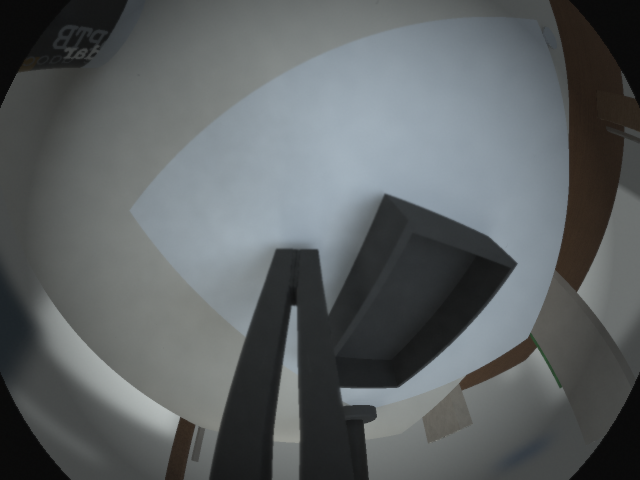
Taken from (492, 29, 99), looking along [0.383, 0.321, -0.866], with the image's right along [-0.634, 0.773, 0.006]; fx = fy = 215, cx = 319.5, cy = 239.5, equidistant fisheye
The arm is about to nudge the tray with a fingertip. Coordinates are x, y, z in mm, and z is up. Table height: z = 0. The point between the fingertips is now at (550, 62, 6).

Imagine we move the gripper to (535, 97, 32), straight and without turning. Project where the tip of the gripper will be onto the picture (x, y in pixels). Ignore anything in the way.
(372, 308)

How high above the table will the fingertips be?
32 mm

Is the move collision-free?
No

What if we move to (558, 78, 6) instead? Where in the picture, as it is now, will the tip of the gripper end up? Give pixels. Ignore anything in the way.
(312, 282)

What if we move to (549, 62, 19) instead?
(297, 274)

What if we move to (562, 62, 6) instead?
(285, 273)
